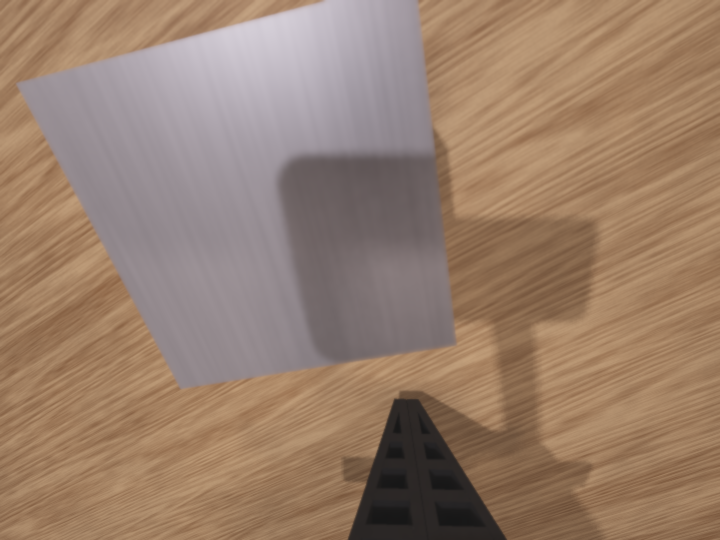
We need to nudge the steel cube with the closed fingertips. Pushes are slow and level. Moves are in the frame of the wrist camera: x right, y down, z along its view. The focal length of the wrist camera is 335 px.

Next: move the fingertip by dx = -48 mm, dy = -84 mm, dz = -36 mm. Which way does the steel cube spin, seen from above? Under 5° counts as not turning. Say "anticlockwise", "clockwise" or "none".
clockwise
